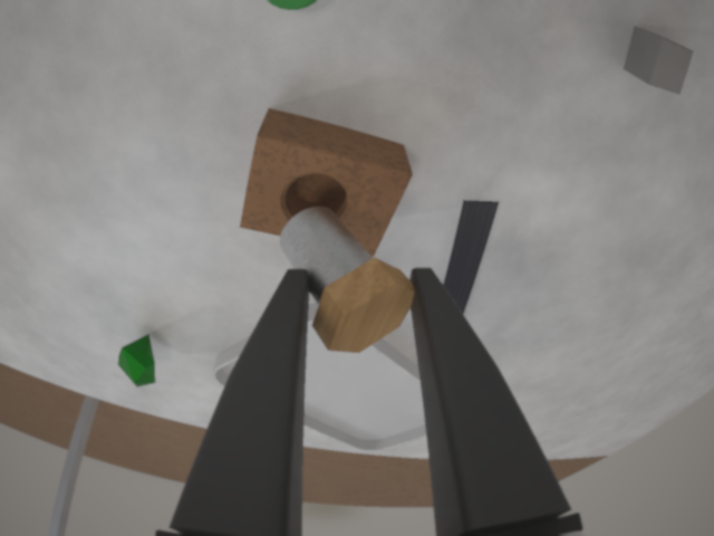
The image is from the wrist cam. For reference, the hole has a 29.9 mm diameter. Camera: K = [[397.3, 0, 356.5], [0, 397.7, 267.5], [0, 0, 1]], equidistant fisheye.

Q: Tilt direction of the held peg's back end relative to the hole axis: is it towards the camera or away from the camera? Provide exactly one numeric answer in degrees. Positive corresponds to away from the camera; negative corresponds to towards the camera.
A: 3
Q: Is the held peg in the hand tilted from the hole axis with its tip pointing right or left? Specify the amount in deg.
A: Left, 31 deg
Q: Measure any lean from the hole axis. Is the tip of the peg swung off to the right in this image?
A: No.
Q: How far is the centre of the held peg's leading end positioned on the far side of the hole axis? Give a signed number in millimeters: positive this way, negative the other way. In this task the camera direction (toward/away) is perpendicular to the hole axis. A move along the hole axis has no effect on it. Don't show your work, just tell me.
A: 7
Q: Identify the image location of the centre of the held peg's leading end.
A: [308, 232]
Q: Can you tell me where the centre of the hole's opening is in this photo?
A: [316, 203]
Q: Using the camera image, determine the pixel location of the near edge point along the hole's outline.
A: [318, 176]
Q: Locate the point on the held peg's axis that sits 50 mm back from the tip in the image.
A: [368, 312]
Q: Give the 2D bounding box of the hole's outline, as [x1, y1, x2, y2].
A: [284, 176, 347, 227]
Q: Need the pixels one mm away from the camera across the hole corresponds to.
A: 1.7
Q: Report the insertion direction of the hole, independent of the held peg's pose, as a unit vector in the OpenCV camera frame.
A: [-0.03, -0.69, 0.72]
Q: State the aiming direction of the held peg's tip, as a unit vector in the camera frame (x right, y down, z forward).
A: [-0.53, -0.66, 0.53]
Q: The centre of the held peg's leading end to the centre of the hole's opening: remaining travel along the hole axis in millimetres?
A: 14 mm
